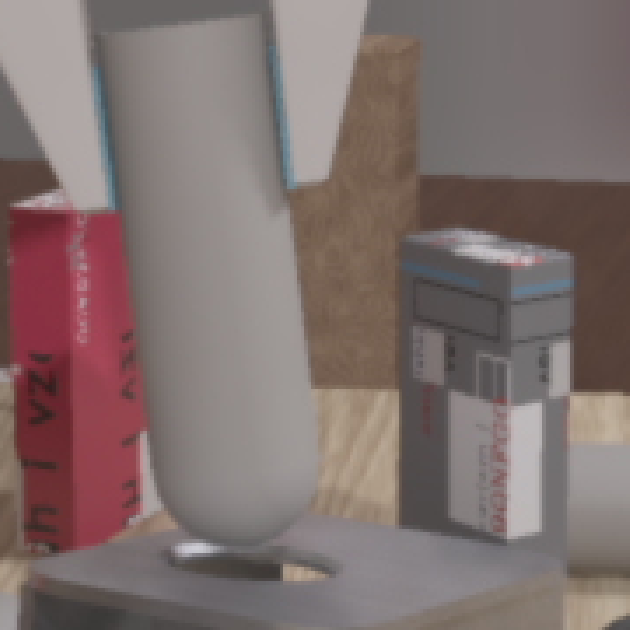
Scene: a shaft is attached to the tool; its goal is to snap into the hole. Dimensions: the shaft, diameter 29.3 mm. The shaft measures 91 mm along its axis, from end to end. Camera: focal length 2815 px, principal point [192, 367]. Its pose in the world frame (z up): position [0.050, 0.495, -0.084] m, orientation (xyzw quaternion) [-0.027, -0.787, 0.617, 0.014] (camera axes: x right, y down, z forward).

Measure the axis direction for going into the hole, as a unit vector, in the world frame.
[0.08, 0.11, -0.99]

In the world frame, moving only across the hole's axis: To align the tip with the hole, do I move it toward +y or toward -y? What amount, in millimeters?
Can't tell exactly from this view: probably between 13 mm -y and 0 mm. I'd look again from closer, or from another side.

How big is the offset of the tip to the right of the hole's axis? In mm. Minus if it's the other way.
-1

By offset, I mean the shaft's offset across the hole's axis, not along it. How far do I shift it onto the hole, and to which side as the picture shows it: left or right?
1 mm to the right

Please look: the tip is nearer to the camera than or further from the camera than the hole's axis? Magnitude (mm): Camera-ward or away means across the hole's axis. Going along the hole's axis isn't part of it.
Hard to tell from this view: probably between 10 mm nearer and 4 mm further. A closer look or another angle would help.

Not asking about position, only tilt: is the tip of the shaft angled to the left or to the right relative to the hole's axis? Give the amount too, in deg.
11 degrees right

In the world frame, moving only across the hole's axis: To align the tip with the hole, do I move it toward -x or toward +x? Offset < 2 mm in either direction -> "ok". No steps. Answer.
ok

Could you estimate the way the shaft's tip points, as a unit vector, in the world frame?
[-0.11, 0.11, -0.99]

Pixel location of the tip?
[245, 544]

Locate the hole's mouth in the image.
[251, 561]

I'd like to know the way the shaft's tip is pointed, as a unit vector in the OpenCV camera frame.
[0.13, 0.98, 0.13]

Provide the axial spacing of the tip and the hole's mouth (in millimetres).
3

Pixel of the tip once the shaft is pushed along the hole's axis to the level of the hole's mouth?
[244, 563]
